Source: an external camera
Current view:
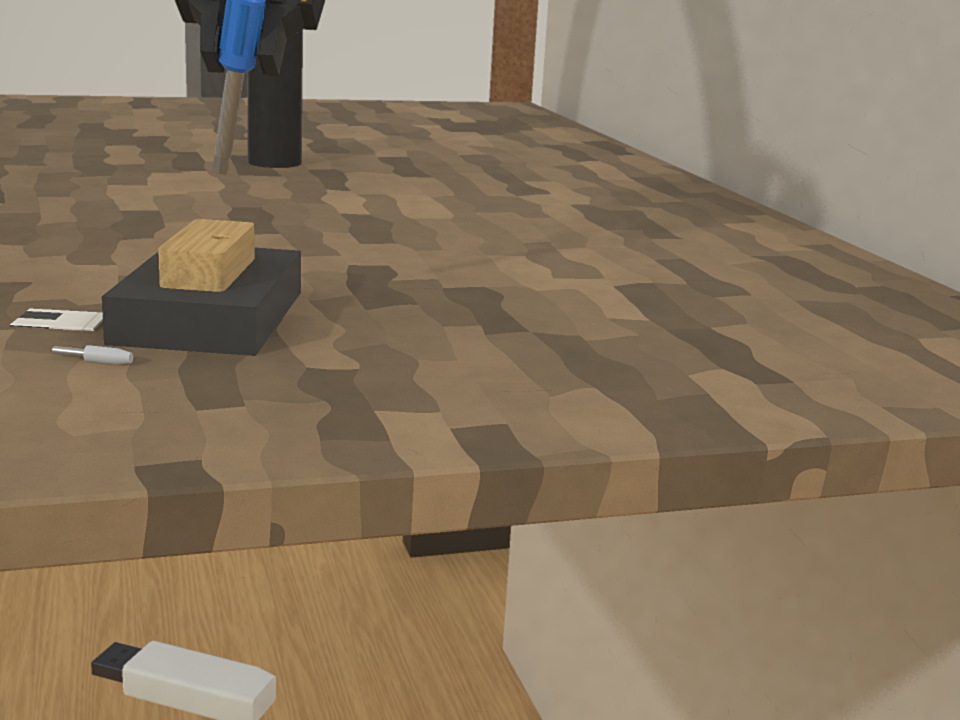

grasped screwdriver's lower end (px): (220, 172)
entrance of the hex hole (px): (220, 236)
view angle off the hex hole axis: 76°
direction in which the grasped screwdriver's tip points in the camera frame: [-0.24, 0.86, 0.45]
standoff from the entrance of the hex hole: 37 mm
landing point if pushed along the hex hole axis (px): (221, 239)
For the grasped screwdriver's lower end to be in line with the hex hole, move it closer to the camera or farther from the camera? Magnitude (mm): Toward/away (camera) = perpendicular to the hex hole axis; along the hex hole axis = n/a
Unclear from this view: somewhere between 1 mm farther and 11 mm farther. A closer look or another angle would help.
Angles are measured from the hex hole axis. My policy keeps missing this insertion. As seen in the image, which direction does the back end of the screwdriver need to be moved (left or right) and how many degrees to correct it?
Left, 9 degrees
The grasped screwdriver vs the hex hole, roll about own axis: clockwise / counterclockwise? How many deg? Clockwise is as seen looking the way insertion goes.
Hard to tell from this view: somewhere between 4° clockwise and 23° counterclockwise. A closer look or another angle would help.
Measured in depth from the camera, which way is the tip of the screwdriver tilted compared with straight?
Away from the camera
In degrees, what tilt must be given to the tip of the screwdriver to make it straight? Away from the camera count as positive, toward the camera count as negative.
-10°
